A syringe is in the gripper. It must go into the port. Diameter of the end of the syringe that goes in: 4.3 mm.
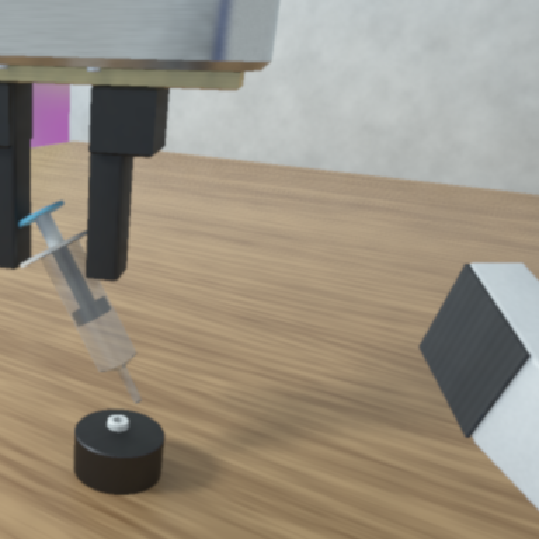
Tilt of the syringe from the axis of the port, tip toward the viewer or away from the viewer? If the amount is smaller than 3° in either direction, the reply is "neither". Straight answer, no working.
Toward
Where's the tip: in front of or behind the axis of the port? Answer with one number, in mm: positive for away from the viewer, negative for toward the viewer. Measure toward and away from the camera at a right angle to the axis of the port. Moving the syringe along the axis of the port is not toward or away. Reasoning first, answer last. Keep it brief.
Tip at (138,401), port at (118,419)
Gap along the axis ≈ 6.2 mm
Pushed straight in, it lands at (137,414)
Its miss has a component of 6.9 px away from the viewer
Scale that way ≈ 1.2 px/mm
Offset = 6.9 / 1.2 = 5.8 mm
Answer: +5.8
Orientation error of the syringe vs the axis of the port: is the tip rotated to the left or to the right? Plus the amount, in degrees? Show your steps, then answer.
Tip at (138,401)
50 mm back along its center line: (83,296)
If it were straight, that would be at (147,289)
The difference has a component of 63.9 px to the left
At about 2.5 px/mm, that's 63.9 / 2.5 = 25.6 mm
Its top leans asin(25.6 / 50) = 31° that way, so its tip points to the right
Answer: Right, 31°
